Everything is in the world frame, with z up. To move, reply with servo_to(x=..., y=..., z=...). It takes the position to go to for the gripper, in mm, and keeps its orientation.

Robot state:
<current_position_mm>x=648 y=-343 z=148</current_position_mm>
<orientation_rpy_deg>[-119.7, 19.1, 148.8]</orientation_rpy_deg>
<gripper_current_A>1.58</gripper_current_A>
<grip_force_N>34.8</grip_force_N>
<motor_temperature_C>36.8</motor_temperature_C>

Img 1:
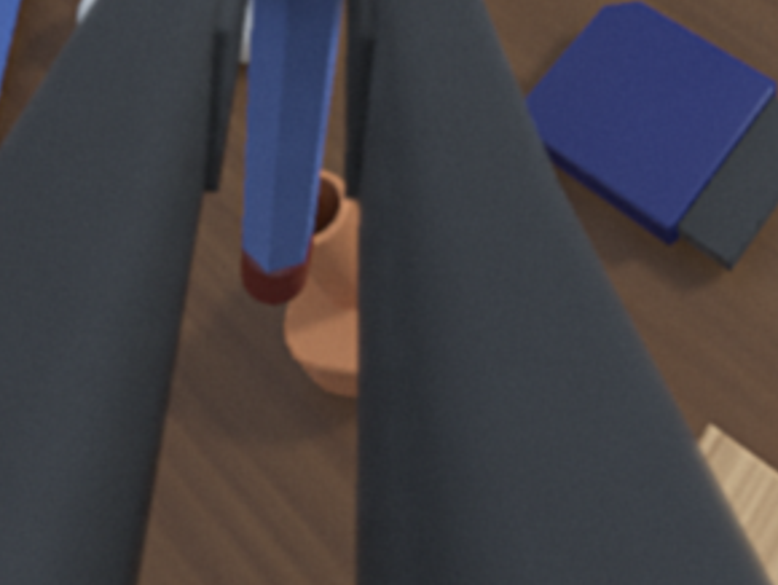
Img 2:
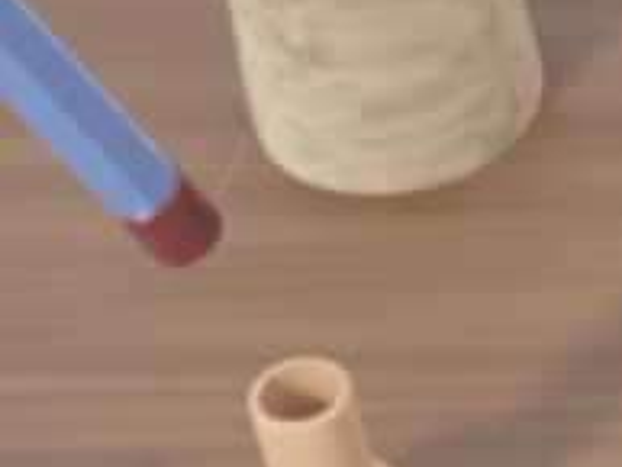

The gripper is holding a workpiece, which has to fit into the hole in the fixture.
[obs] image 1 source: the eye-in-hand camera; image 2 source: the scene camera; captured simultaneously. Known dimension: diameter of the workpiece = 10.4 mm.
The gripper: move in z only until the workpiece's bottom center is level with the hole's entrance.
servo_to(x=648, y=-343, z=131)
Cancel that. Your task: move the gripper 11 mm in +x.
servo_to(x=659, y=-343, z=148)
